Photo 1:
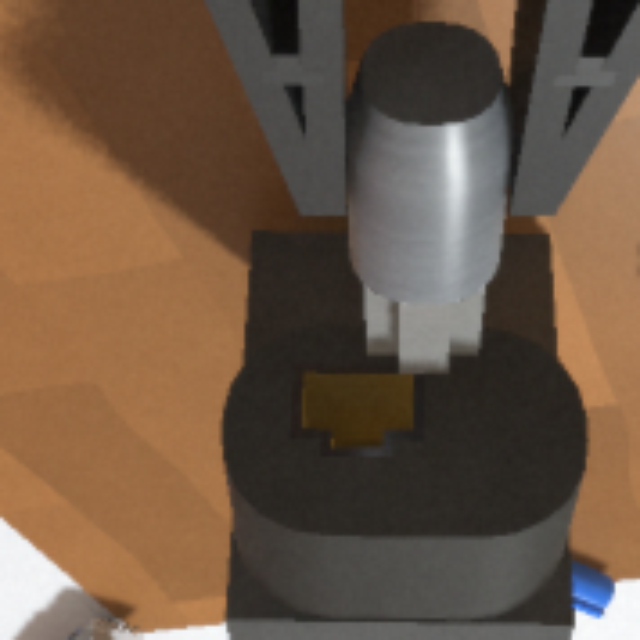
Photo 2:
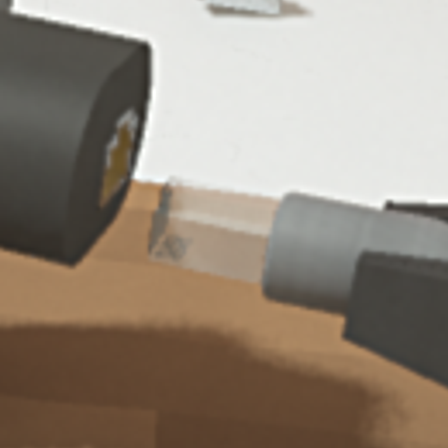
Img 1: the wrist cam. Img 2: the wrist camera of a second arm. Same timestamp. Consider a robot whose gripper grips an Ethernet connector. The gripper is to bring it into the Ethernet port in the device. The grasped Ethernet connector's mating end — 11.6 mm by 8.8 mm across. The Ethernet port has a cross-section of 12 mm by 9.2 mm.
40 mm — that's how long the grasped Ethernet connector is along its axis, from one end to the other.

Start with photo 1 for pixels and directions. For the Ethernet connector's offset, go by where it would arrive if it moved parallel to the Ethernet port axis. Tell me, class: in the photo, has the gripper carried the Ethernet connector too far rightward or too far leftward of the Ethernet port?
It has carried it too far rightward.
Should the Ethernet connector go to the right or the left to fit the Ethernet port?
It should go to the left.
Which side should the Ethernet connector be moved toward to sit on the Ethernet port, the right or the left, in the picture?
left
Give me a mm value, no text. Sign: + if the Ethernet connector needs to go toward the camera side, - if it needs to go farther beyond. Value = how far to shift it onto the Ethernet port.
4
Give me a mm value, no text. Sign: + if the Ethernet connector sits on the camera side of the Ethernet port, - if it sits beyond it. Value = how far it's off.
-4
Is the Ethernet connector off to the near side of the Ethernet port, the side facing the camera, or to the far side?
far
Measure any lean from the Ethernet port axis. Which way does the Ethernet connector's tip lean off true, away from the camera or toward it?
Away
